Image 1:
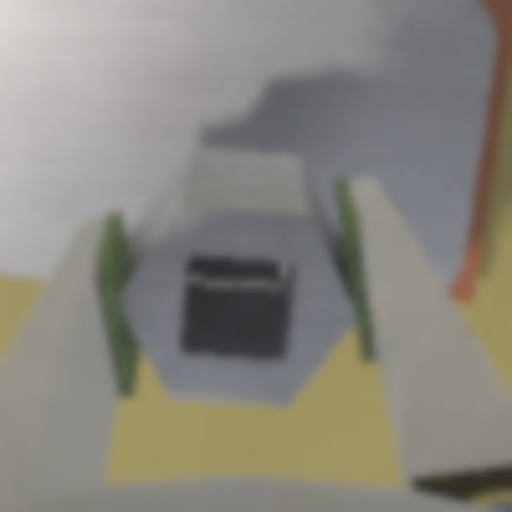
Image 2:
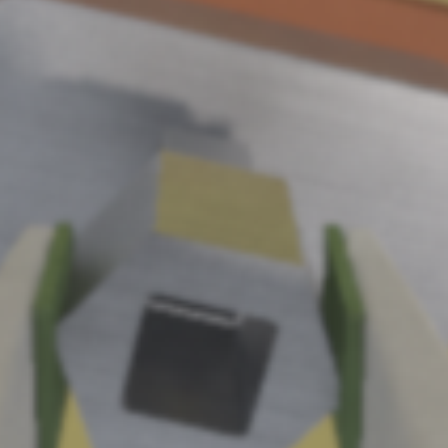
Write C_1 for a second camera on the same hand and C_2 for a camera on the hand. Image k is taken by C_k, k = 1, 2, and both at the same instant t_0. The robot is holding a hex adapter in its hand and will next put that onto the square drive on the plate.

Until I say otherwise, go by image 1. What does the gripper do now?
It's lined up and straight, so guide it straight on.
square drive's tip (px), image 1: (237, 239)
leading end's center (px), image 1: (237, 240)
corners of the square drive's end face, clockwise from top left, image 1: (193, 190), (289, 198), (280, 286), (186, 279)
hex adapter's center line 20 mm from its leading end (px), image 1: (237, 300)
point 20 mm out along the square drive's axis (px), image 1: (237, 298)
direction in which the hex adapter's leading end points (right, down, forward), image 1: [0.00, -0.37, 0.93]
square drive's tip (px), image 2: (197, 261)
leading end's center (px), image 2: (197, 263)
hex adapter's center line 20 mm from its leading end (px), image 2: (198, 352)
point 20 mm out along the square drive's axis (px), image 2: (197, 350)
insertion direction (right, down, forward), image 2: [0.05, -0.23, 0.97]
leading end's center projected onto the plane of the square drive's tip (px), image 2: (197, 261)
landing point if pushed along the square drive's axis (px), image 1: (237, 239)

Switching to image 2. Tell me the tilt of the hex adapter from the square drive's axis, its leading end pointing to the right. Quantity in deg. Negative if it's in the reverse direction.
0
